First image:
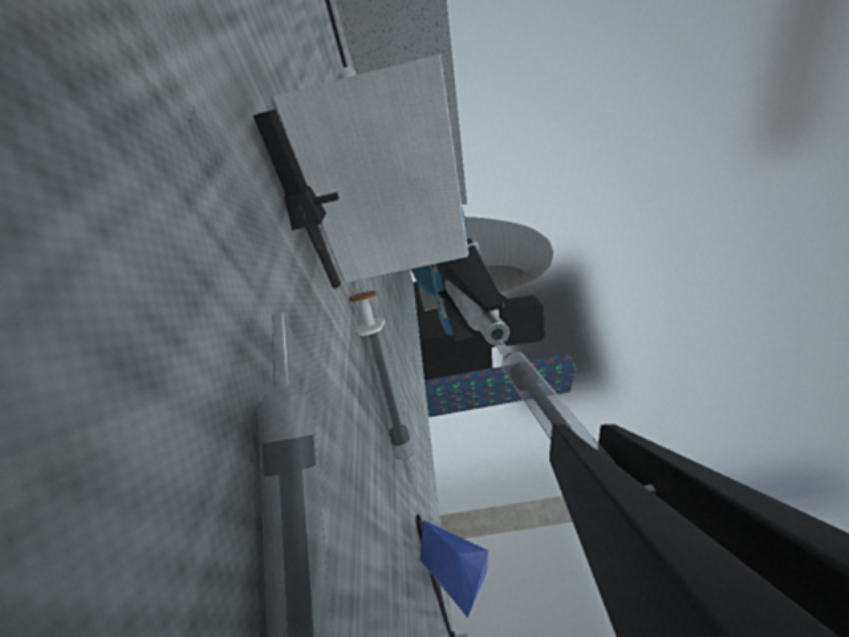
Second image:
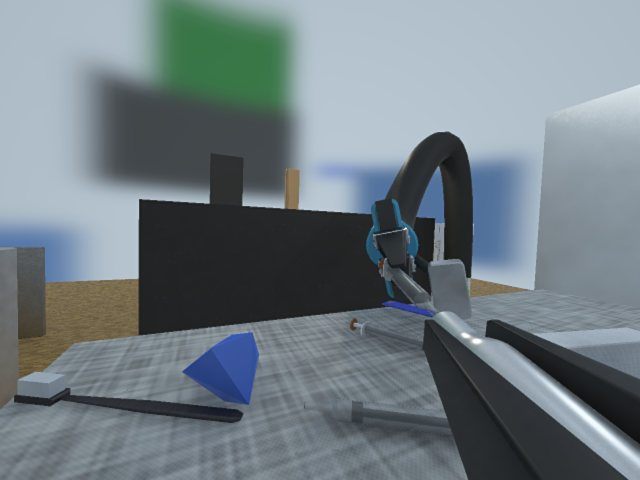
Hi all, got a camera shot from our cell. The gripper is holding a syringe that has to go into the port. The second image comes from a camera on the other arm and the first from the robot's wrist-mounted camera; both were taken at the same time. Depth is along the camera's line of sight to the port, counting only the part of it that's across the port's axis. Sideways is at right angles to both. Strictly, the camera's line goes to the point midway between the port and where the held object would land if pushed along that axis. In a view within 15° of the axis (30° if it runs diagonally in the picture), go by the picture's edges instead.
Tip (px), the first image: [498, 343]
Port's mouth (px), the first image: [497, 334]
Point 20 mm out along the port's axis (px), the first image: [510, 350]
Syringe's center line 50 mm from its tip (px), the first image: [546, 406]
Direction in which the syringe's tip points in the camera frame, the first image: [-0.13, -0.37, 0.92]
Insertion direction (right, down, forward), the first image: [-0.13, -0.37, 0.92]
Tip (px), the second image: [437, 314]
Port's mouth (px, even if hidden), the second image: [444, 326]
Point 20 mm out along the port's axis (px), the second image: [425, 306]
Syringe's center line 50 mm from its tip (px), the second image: [405, 283]
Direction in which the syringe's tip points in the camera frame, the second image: [0.00, 0.16, -0.99]
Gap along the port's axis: 26.8 mm
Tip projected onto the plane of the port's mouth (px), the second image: [465, 343]
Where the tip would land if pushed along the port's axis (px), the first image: [482, 322]

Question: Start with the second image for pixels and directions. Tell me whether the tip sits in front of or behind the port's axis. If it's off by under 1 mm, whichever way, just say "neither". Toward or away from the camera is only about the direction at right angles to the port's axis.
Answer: Behind

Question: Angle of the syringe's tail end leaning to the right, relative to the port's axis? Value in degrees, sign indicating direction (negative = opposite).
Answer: 0

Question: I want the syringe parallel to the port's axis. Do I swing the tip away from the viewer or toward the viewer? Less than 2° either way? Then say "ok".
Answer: ok

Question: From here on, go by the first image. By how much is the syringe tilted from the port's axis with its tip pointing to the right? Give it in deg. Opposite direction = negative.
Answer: 0
